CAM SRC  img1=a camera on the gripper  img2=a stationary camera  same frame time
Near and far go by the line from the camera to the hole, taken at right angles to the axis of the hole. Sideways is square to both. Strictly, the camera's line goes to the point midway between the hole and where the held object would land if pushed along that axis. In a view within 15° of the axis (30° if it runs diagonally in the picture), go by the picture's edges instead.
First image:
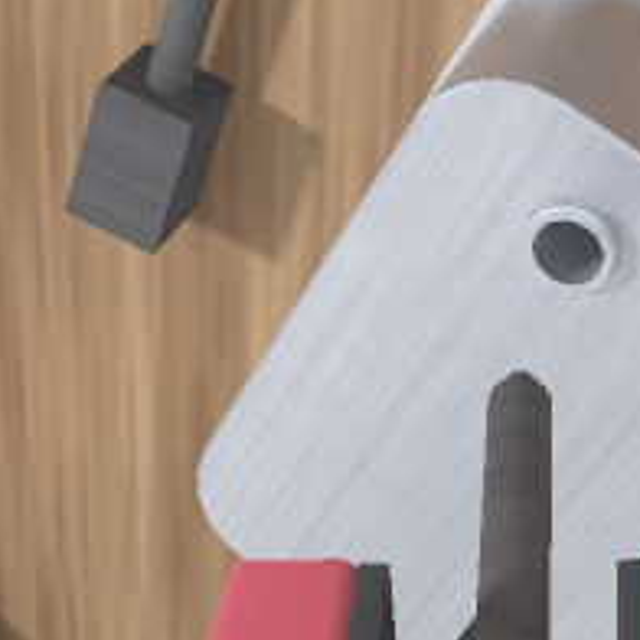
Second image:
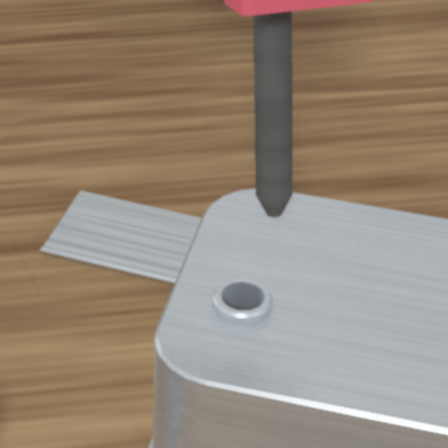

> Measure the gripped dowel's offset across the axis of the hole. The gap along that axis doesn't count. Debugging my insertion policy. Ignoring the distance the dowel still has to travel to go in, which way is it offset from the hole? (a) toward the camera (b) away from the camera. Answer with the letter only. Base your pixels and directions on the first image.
b

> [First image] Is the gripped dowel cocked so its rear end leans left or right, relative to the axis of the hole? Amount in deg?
15° right
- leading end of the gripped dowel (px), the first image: [520, 380]
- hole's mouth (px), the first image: [568, 253]
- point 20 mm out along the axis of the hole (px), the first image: [502, 370]
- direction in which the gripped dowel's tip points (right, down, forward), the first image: [-0.02, -0.54, 0.84]
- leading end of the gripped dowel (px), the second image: [274, 214]
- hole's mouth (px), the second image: [242, 296]
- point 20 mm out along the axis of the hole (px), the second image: [249, 192]
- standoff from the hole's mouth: 15 mm
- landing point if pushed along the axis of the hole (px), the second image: [268, 291]
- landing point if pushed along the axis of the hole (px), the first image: [568, 291]
